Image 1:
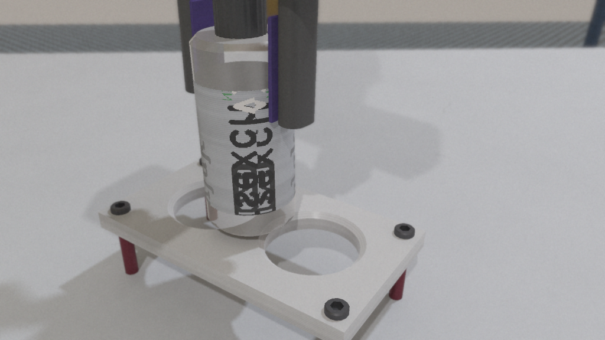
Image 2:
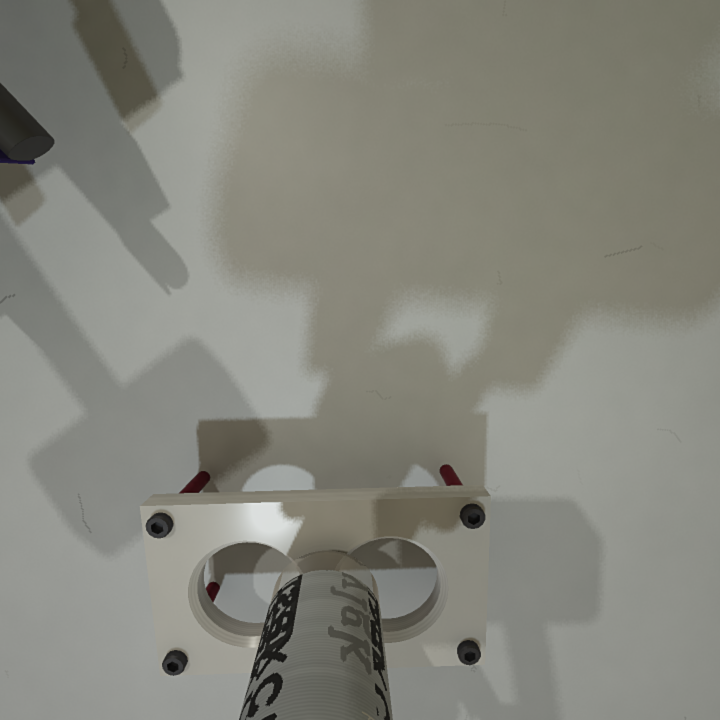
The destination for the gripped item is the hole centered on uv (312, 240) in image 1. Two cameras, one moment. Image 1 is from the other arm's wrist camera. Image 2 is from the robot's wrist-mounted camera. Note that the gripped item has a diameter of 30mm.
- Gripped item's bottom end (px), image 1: (252, 214)
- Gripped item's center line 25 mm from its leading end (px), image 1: (248, 149)
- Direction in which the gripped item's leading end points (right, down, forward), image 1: [0.01, 0.88, 0.48]
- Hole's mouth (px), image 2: (248, 595)
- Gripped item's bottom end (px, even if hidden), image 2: (326, 593)
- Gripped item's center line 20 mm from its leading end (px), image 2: (321, 663)
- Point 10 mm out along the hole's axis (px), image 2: (236, 626)
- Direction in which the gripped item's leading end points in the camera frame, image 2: [-0.04, -0.14, 0.99]
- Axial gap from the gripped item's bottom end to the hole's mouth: 2.4 mm
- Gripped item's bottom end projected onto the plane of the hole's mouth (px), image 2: (327, 586)
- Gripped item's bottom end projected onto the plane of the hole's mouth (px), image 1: (252, 220)
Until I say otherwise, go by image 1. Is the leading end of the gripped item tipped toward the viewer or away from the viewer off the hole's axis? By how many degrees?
0°
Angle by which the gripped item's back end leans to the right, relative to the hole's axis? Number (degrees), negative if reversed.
-1
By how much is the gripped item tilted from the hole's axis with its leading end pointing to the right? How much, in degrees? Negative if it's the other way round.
1
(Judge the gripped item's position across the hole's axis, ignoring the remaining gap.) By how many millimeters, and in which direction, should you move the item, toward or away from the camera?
12.0 mm toward the camera
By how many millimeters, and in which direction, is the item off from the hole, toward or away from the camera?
12.0 mm away from the camera
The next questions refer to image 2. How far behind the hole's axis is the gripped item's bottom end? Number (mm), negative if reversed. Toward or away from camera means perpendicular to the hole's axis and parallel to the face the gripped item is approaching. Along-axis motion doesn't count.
-8.0
